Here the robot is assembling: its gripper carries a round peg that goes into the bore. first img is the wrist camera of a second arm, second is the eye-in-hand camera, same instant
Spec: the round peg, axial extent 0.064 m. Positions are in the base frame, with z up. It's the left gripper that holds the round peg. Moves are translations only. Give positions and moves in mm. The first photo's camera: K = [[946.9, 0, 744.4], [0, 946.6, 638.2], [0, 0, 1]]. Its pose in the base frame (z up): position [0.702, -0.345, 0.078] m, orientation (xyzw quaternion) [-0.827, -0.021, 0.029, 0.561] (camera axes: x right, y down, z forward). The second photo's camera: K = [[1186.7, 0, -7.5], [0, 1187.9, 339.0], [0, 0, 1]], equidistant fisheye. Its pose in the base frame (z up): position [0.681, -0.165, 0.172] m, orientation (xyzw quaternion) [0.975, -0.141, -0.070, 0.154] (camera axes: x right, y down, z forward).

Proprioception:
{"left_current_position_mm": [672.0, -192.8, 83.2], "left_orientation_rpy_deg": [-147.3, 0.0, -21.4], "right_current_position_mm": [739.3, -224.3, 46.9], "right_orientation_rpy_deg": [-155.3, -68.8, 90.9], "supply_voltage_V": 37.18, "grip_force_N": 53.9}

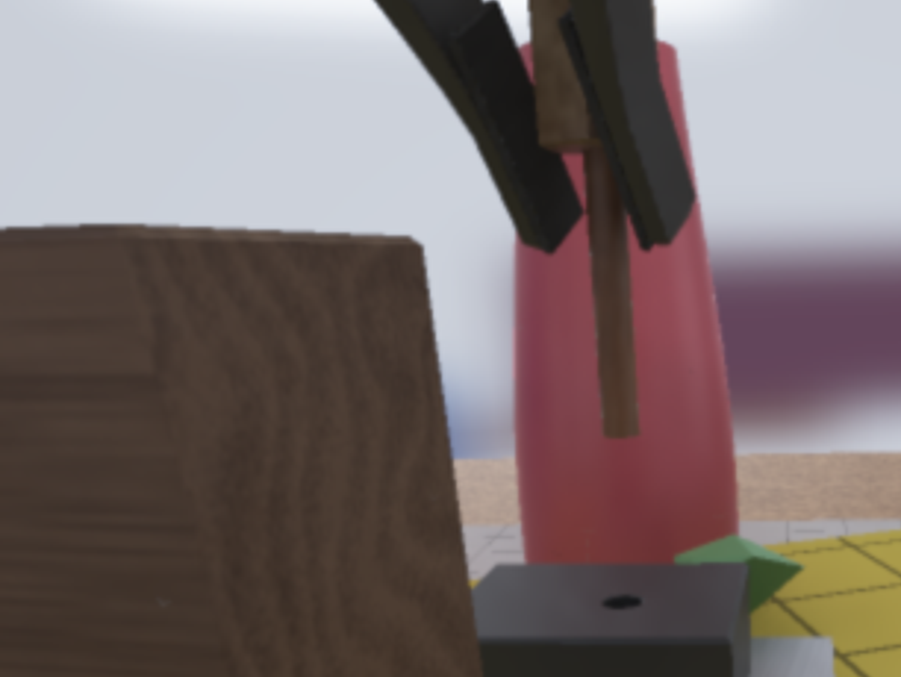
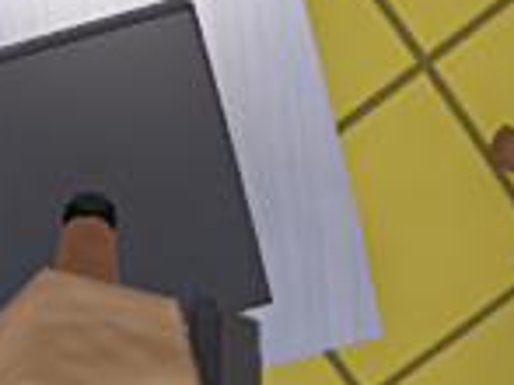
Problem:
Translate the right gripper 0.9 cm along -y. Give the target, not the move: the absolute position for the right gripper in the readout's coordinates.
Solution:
[739.3, -233.3, 46.9]
